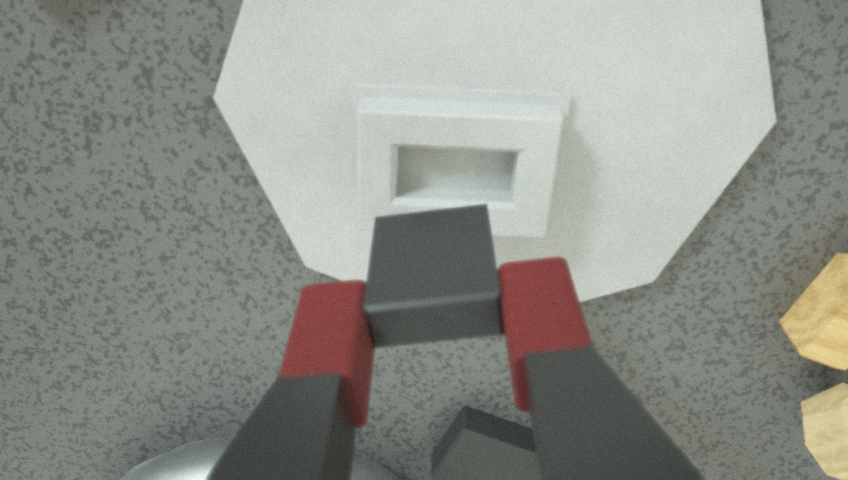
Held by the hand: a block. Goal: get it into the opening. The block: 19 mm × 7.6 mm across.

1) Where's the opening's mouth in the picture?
(456, 177)
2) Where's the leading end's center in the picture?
(433, 227)
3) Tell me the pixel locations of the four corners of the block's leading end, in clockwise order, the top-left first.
(379, 217), (483, 205), (487, 237), (385, 249)
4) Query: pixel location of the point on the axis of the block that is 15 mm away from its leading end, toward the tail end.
(434, 277)
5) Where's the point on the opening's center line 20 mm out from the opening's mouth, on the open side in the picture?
(457, 235)
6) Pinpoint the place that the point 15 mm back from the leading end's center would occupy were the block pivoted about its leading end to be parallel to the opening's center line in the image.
(432, 277)
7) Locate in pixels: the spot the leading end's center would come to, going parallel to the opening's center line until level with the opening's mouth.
(434, 202)
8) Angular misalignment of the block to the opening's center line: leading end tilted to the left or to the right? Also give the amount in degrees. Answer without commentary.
left, 1 degree
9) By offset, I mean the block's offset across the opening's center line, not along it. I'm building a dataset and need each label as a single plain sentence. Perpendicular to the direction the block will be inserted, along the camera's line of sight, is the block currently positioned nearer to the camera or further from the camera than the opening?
It is positioned further from the camera.
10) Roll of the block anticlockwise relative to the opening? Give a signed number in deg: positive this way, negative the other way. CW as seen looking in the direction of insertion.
+10
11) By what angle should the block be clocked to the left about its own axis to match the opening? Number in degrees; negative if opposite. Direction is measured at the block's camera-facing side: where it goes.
-10
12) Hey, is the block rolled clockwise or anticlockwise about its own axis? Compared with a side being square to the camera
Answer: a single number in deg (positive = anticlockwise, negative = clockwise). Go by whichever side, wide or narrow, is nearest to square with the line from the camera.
+7
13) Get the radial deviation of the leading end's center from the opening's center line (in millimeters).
6.3 mm
